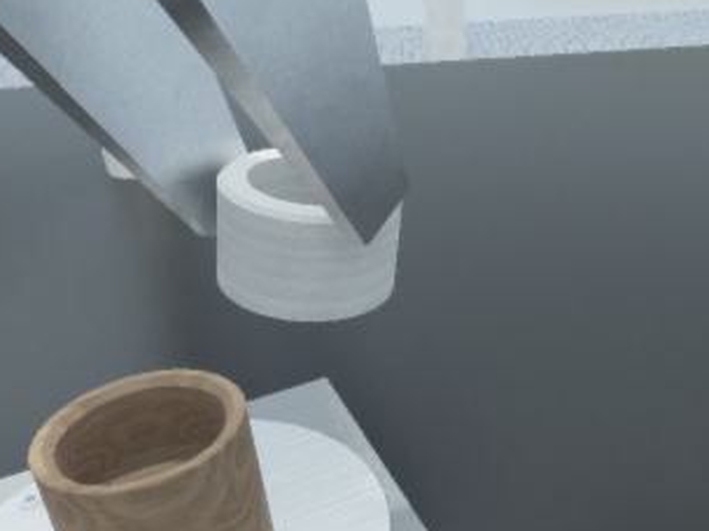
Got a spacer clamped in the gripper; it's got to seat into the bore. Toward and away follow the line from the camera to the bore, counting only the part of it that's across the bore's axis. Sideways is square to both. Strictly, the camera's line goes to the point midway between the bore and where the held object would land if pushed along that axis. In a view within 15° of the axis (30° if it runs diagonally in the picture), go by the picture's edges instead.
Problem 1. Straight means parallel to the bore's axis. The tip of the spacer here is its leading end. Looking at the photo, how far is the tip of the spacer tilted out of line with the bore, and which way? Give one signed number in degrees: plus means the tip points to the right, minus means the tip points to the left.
-10°
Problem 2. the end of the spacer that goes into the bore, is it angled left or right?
left
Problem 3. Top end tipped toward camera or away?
toward
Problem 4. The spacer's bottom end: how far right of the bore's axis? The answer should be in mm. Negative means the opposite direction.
38.5
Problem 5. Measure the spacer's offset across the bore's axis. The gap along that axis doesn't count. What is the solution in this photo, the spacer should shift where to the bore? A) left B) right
A
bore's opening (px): (140, 424)
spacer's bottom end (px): (307, 276)
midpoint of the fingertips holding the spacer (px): (305, 216)
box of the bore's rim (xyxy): [51, 379, 224, 478]
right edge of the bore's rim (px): (224, 403)
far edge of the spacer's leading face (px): (292, 238)
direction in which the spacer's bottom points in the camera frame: [-0.17, 0.87, 0.46]
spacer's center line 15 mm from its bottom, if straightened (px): (296, 207)
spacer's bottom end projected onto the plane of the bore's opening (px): (331, 417)
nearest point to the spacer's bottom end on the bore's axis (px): (98, 284)
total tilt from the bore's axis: 11°
